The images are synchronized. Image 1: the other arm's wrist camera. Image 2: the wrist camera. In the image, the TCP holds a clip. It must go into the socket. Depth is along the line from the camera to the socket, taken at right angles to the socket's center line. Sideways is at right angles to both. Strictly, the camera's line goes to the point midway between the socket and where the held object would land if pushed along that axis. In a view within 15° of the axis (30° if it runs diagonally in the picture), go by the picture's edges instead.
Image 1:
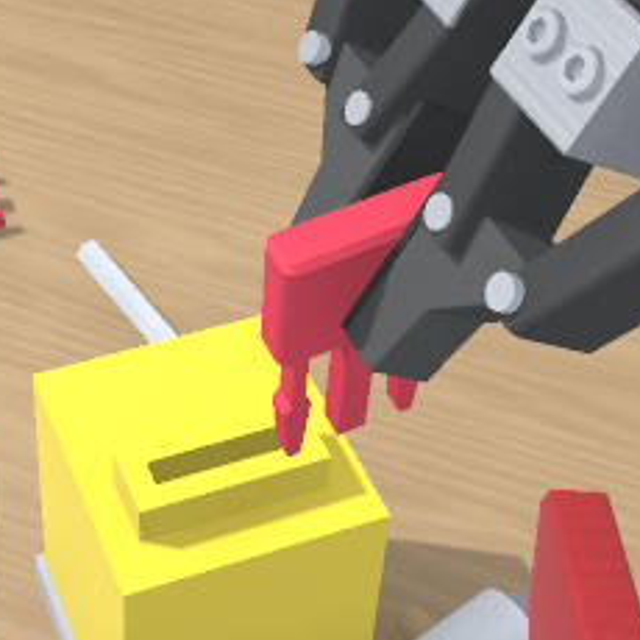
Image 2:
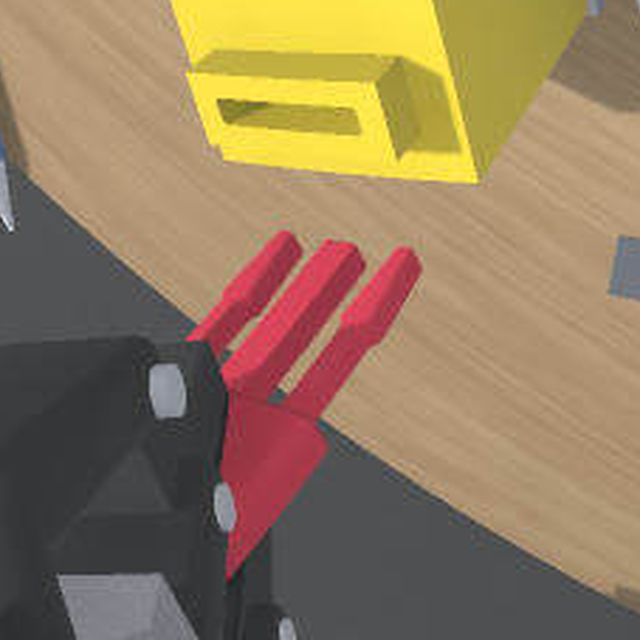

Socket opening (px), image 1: (221, 453)
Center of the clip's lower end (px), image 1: (344, 420)
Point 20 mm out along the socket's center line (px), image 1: (225, 364)
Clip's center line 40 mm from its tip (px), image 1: (365, 252)
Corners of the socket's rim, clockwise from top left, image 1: (145, 462), (285, 423), (296, 444), (155, 485)
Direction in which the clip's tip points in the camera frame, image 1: [0.02, 0.65, 0.76]
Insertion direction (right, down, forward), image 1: [0.00, 0.76, 0.65]
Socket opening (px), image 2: (286, 117)
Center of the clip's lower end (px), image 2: (348, 250)
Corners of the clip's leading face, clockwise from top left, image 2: (278, 229), (412, 247), (424, 271), (291, 251)
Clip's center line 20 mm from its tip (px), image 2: (257, 367)
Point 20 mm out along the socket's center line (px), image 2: (199, 199)
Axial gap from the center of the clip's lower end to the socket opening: 13.6 mm
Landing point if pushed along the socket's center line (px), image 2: (398, 188)
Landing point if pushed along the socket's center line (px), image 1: (337, 480)

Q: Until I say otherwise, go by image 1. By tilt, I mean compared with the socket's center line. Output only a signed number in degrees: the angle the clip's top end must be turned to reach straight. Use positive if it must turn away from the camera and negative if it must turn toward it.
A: 9

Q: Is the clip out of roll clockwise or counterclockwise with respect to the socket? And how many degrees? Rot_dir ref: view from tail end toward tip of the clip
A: Counterclockwise, 4°

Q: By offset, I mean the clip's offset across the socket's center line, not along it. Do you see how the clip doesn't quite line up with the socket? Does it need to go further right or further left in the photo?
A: It needs to go further left.

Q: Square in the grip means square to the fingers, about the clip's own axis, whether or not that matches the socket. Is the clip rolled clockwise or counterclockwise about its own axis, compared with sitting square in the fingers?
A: Counterclockwise

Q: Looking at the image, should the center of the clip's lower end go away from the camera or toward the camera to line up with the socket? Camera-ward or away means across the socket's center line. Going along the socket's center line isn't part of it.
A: Away
